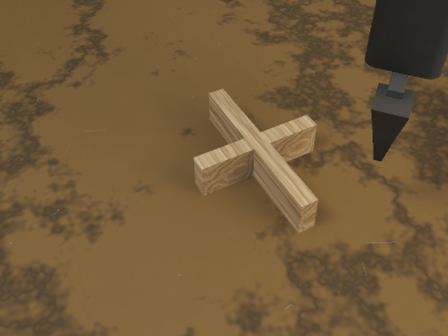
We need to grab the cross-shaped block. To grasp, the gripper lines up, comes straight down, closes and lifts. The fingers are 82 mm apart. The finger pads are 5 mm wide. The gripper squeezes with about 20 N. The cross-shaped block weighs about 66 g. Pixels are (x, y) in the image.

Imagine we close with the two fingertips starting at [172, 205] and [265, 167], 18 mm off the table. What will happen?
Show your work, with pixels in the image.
Way in: a finger hits the cross-shaped block at [265, 153].
Answer: A finger hits the cross-shaped block on the way in.
